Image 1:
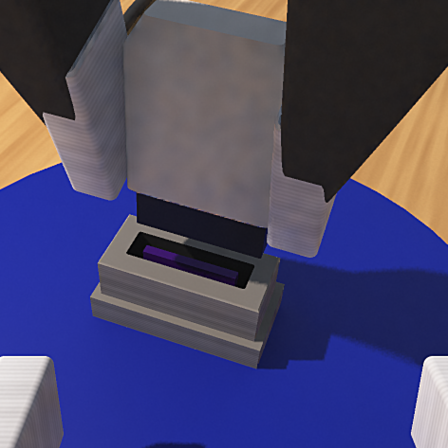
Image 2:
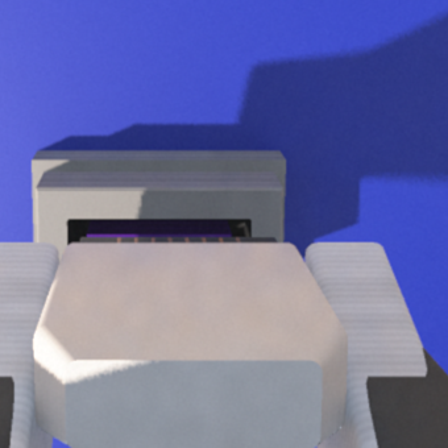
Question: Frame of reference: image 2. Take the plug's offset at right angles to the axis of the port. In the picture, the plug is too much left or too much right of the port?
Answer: Too much right
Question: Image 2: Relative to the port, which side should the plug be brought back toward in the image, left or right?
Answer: Left
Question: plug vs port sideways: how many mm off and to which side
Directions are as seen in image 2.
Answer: 2.7 mm, right
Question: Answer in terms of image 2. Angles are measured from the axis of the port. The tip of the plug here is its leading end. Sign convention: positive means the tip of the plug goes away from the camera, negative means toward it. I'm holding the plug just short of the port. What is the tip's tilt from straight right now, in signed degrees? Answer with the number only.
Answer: 3
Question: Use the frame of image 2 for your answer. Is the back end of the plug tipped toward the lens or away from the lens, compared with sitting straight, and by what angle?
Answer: Toward the lens, 3°
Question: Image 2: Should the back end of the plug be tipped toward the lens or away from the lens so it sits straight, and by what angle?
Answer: Away from the lens, 3°
